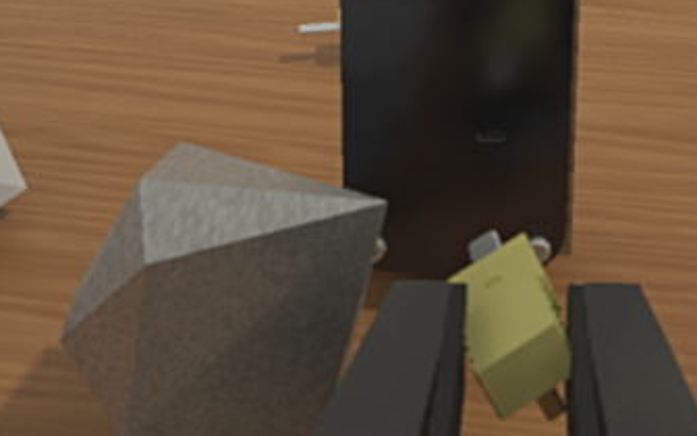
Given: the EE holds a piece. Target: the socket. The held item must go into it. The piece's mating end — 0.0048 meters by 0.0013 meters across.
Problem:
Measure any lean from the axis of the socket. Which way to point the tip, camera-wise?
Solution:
Toward the camera.
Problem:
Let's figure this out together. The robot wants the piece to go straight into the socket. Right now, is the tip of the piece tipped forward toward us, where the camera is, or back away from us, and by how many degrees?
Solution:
Back away from us, 12 degrees.
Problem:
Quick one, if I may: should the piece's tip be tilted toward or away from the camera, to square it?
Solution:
Toward
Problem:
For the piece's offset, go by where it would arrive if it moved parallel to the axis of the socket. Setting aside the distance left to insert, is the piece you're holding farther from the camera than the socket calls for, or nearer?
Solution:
Farther
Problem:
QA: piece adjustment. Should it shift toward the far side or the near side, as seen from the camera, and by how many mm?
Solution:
Near side, 3.1 mm
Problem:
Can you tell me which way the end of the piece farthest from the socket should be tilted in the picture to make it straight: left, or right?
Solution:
Left
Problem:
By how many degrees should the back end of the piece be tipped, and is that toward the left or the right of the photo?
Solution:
10°, toward the left.
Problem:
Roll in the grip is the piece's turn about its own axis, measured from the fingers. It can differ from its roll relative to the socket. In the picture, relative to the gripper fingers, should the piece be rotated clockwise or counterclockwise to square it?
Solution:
It should be rotated clockwise.
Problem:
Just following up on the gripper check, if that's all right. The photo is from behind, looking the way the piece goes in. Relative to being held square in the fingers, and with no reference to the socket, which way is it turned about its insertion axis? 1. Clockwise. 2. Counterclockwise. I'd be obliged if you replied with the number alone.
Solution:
2
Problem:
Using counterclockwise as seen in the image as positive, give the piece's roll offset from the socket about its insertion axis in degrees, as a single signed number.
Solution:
28
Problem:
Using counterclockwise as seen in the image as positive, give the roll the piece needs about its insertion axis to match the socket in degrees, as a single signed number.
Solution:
-28
